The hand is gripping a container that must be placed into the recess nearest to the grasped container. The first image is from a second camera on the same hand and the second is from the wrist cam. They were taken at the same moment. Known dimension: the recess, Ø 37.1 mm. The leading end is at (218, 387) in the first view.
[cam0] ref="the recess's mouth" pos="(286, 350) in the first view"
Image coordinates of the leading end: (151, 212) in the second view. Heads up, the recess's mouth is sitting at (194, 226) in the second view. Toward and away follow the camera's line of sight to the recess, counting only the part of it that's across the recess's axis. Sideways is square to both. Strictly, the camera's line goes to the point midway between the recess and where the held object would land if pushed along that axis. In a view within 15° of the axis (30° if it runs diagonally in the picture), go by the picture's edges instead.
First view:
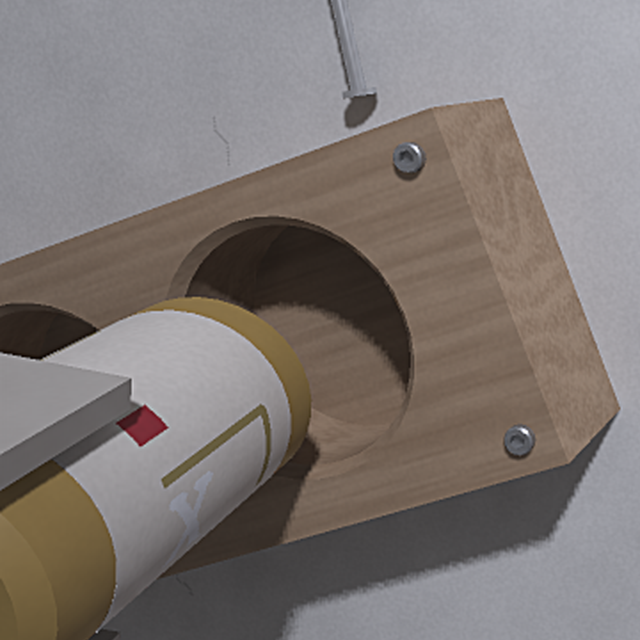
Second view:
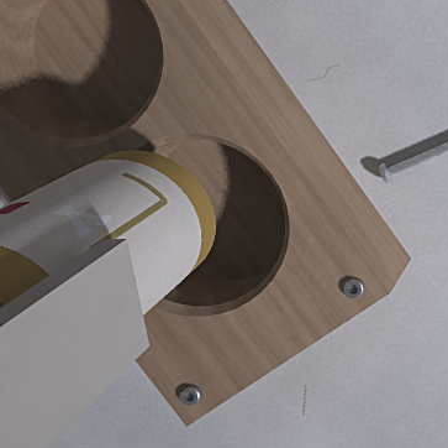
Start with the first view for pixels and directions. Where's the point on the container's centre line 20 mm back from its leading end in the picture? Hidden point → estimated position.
(109, 460)
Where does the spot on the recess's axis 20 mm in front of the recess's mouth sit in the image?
(172, 403)
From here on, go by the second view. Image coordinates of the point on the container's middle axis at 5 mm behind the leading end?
(134, 224)
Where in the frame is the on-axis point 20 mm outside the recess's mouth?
(132, 261)
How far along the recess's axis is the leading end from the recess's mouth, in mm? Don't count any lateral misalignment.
6 mm
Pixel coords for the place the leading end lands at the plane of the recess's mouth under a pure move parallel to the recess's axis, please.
(169, 203)
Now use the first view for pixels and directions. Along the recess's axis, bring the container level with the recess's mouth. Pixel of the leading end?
(251, 371)
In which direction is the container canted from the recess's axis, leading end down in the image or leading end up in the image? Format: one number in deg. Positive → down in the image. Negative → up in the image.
-7.1
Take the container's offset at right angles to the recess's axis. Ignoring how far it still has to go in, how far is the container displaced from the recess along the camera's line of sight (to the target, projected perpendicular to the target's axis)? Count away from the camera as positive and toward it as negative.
+7 mm
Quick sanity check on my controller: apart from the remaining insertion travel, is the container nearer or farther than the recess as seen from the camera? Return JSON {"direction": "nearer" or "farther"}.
{"direction": "farther"}
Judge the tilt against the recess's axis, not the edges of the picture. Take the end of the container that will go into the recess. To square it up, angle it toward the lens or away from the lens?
Toward the lens
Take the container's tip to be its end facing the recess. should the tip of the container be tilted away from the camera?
no
